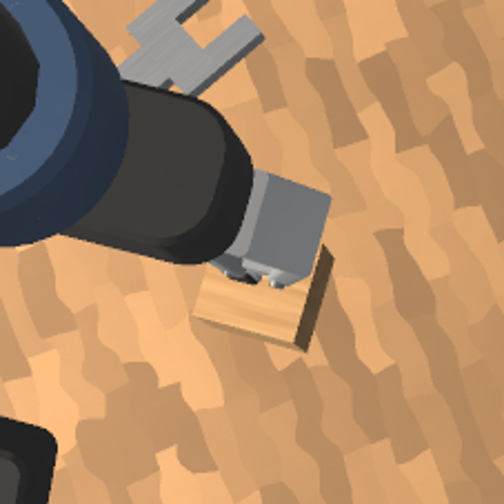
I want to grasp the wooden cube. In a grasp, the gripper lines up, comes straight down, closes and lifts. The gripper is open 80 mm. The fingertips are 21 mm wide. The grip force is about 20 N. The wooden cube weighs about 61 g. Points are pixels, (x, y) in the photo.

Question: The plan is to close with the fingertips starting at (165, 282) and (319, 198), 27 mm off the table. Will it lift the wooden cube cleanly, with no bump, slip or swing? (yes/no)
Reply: no
